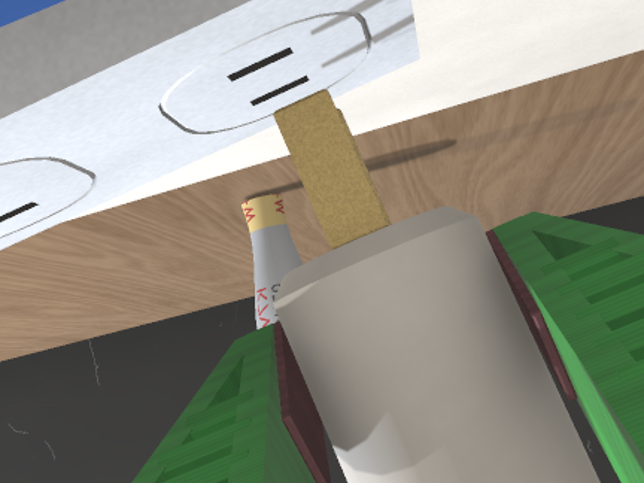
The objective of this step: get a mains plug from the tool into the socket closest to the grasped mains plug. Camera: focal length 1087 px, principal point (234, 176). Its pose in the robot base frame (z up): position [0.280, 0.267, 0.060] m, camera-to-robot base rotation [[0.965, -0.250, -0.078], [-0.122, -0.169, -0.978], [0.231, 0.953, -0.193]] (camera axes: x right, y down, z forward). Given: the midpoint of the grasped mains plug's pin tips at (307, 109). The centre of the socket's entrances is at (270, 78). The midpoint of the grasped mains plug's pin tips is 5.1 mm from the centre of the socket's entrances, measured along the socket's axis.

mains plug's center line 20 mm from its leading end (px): (380, 275)
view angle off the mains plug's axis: 78.6 degrees
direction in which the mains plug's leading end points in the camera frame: [-0.38, -0.91, 0.17]
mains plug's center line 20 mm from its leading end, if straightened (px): (380, 274)
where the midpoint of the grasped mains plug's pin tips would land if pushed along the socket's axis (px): (289, 69)

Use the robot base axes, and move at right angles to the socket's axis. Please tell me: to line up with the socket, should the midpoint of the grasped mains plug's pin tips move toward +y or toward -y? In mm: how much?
0 mm

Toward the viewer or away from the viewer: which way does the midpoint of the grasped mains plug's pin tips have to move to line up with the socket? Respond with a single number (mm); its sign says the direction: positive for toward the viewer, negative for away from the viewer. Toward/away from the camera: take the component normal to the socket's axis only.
0

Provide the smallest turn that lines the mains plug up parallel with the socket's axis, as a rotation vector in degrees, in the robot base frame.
[-3, 0, 0]

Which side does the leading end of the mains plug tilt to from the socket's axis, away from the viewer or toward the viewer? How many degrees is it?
toward, 2.8 degrees

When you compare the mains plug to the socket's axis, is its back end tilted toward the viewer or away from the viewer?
away

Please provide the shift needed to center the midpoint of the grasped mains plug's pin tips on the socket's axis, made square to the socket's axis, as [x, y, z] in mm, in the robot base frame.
[-2.4, -0.3, 0.4]
